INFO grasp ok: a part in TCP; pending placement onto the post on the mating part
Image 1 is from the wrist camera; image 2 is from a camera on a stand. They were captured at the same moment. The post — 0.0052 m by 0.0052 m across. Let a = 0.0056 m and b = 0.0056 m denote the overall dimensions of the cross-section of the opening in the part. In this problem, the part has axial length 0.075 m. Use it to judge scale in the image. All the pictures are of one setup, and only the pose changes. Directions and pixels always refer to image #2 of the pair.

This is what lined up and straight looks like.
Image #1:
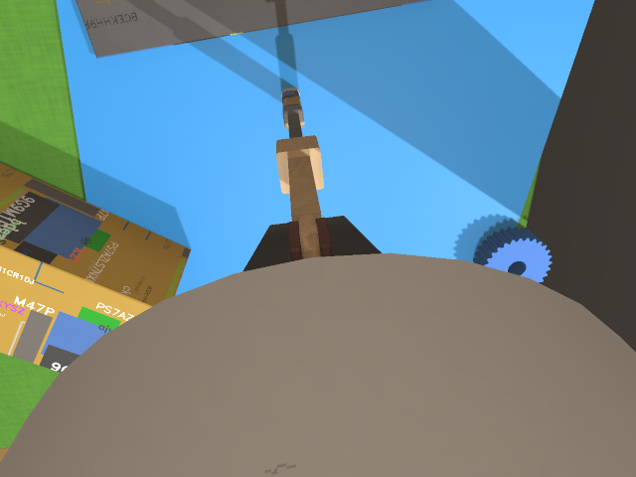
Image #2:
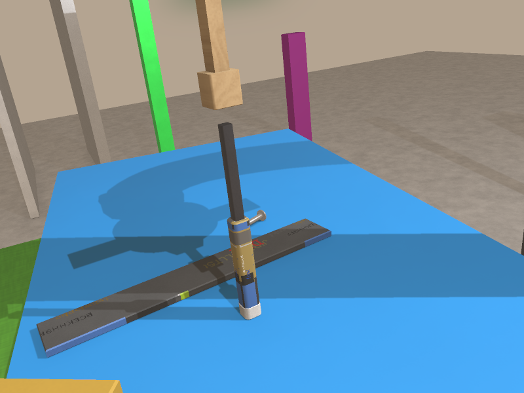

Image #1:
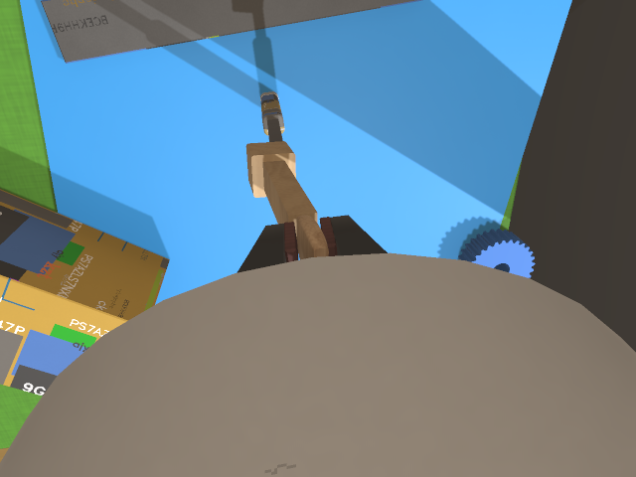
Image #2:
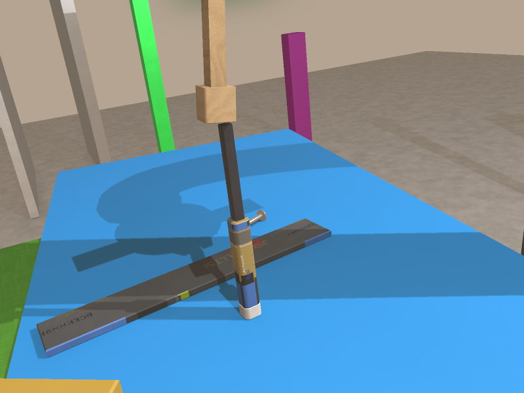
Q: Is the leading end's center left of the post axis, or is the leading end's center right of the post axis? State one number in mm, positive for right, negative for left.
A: -3.6
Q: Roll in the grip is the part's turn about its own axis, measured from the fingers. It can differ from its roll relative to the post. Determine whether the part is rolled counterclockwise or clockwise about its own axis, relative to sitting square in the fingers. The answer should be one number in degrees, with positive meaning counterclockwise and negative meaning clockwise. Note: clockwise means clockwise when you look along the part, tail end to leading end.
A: -6
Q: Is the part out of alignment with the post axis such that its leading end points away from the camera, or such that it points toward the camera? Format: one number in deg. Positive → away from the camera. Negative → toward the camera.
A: -3
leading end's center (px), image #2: (216,120)
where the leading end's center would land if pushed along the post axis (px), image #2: (217,126)

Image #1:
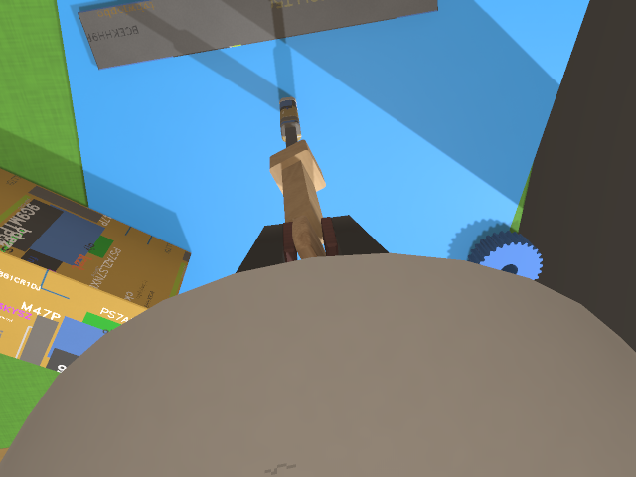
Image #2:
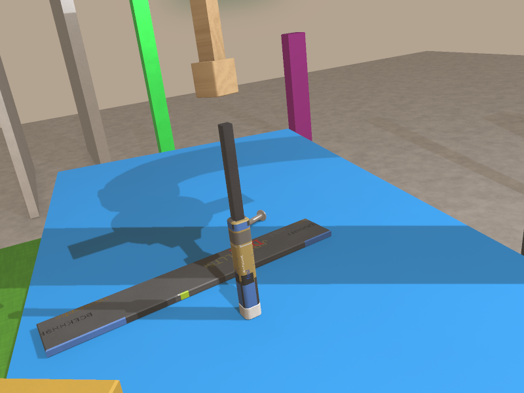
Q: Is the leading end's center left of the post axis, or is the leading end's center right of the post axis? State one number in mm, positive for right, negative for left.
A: -1.5
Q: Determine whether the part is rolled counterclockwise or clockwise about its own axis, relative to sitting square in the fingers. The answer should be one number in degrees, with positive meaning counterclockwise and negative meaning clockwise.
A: +20
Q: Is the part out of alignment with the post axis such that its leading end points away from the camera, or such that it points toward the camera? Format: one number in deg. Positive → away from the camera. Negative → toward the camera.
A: -4
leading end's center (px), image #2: (217,95)
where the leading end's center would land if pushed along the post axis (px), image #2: (221,122)
